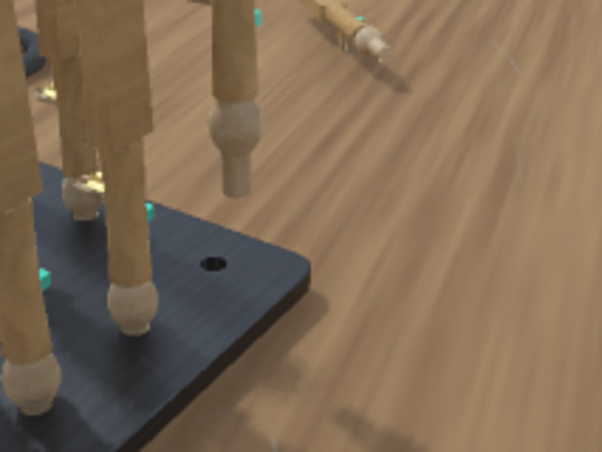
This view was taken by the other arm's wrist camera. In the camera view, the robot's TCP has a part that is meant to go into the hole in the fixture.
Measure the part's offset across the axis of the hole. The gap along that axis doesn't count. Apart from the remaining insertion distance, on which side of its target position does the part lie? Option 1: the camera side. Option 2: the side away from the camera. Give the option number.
1

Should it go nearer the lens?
No

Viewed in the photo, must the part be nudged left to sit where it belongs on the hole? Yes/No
Yes
